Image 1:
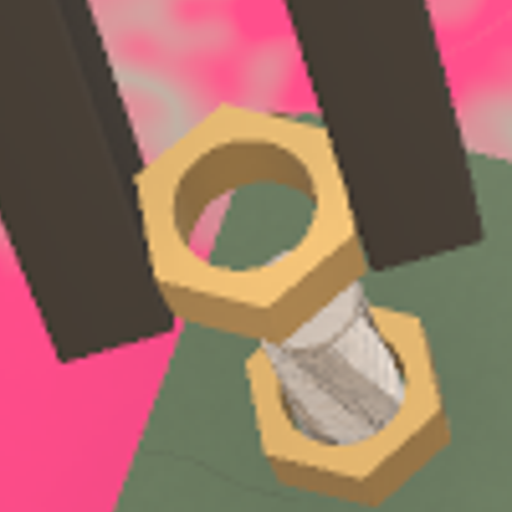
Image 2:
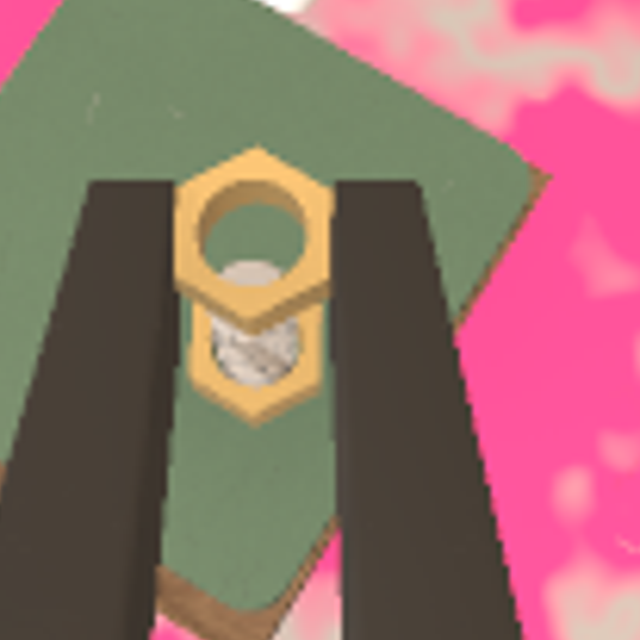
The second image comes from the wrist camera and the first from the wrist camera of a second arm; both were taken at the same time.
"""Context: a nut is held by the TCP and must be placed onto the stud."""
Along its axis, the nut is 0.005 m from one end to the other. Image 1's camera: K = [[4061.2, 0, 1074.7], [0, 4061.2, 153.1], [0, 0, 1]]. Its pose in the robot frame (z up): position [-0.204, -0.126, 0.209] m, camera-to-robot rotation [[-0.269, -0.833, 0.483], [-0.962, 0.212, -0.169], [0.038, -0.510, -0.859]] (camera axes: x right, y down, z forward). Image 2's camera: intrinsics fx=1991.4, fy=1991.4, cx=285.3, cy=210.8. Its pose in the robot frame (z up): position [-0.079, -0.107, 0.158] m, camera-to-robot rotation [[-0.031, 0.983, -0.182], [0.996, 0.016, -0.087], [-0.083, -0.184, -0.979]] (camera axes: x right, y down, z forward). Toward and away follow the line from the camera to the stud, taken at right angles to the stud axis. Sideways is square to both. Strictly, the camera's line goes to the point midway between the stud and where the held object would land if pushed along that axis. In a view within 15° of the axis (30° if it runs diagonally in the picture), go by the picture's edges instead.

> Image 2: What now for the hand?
Shift the nut 0.001 m left and 0.001 m down in the image. Then push it straight on.

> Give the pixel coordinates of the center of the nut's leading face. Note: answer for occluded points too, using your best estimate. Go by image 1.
(260,245)

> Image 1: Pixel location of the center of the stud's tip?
(303,298)

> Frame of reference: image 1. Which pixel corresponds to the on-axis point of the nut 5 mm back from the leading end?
(245,205)

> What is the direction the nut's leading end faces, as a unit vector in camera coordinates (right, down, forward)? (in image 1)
[-0.04, 0.41, 0.91]

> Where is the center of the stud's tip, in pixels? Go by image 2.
(250,299)

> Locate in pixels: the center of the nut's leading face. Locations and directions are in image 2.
(257,254)

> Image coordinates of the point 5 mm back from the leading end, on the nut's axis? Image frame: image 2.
(252,232)

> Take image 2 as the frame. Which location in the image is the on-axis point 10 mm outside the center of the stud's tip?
(244,260)

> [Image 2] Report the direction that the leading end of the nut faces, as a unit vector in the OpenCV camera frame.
[0.05, 0.29, 0.96]

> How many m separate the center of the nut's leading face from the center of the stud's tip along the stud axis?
0.009 m

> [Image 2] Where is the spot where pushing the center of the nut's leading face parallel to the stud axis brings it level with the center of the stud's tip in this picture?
(261,289)

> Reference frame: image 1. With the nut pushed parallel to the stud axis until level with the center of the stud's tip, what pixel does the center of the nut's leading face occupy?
(291,313)
